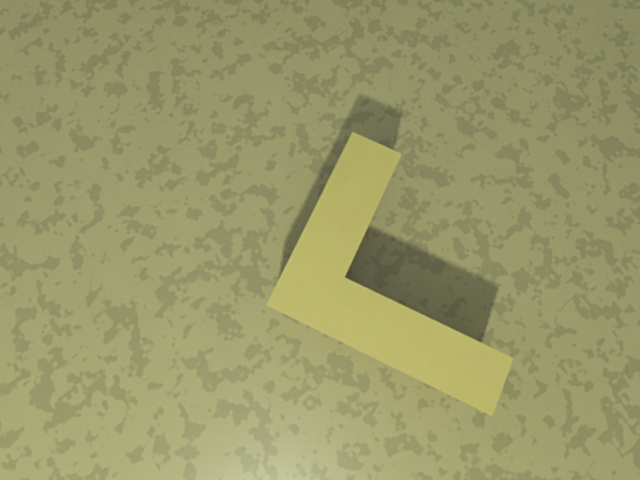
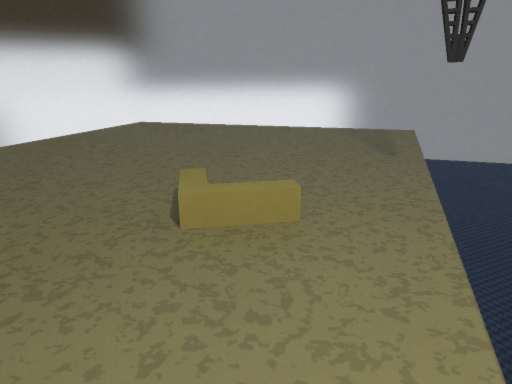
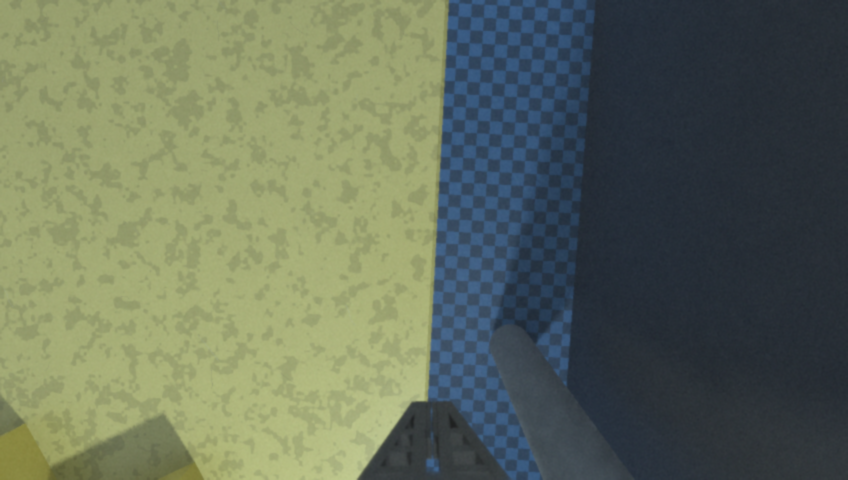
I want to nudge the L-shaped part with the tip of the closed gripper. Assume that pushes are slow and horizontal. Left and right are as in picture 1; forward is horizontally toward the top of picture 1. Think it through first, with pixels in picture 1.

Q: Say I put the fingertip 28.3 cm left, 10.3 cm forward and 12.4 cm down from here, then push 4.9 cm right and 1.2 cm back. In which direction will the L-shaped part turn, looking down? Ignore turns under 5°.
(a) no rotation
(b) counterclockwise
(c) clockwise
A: Center of mass: [367, 282]
Path: [227, 248] to [324, 272]
Looking along the push, its line passes 0.1 cm left of the center of mass.
That leaves almost no lever to turn it.
Answer: a
